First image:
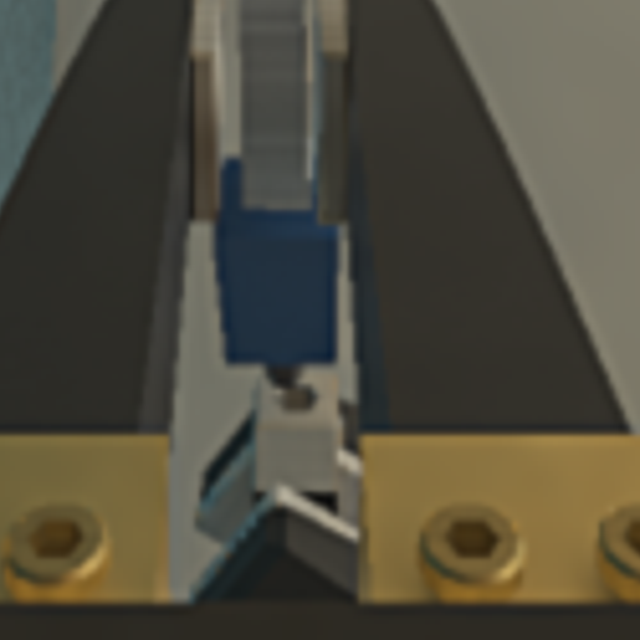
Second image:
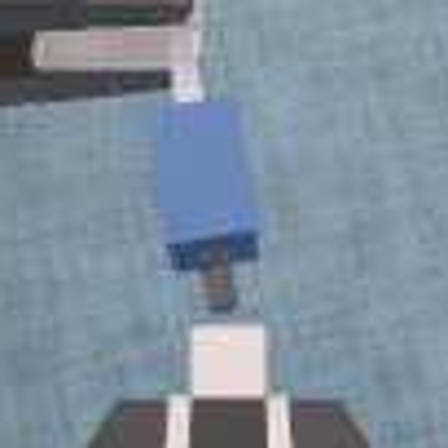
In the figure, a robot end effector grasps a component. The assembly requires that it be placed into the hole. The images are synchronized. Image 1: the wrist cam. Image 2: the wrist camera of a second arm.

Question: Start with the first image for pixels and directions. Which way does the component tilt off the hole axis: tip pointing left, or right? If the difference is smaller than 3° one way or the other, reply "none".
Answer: none
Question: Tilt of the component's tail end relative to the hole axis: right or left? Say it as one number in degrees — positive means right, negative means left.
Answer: -2.0
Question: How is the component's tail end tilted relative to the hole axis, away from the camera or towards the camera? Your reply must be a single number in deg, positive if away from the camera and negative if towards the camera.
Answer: -9.2
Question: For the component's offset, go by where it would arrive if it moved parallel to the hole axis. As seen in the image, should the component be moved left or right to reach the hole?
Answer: Right
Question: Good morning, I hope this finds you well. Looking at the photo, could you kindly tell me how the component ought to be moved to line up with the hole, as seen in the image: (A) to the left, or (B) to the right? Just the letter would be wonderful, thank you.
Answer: B
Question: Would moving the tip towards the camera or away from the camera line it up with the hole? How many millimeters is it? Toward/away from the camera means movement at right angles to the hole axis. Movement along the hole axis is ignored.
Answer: away, 0.6 mm
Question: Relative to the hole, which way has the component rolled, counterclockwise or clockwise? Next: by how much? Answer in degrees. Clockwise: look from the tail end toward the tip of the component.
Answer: Can't tell exactly from this view: probably between 15.0° clockwise and 15.0° counterclockwise. A closer look or another angle would help.
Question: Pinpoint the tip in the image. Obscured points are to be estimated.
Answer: (284, 374)
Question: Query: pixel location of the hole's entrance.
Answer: (296, 397)
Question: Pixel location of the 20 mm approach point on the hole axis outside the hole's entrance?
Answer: (299, 216)
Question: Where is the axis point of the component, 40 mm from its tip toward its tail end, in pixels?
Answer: (272, 36)
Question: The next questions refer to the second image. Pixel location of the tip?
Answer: (223, 308)
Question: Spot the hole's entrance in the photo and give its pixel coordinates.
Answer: (228, 333)
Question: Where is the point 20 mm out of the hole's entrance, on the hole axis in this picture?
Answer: (228, 154)
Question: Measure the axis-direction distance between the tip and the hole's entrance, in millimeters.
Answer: 3.0 mm
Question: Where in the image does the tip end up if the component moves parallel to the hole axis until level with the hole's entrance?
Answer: (223, 336)
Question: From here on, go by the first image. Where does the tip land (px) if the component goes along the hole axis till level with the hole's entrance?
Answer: (284, 401)
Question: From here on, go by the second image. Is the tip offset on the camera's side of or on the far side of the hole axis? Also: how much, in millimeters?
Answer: far side, 1.2 mm
